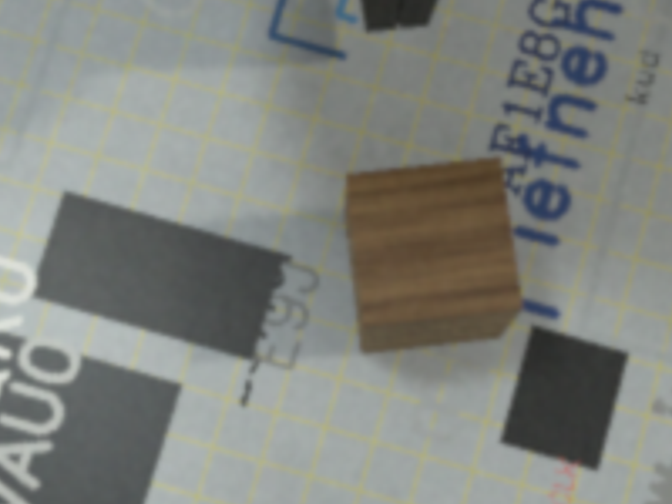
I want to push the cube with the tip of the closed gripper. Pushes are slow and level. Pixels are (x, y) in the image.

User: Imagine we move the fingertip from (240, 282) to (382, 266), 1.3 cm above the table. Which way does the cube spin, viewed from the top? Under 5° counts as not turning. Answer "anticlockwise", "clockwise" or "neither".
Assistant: neither
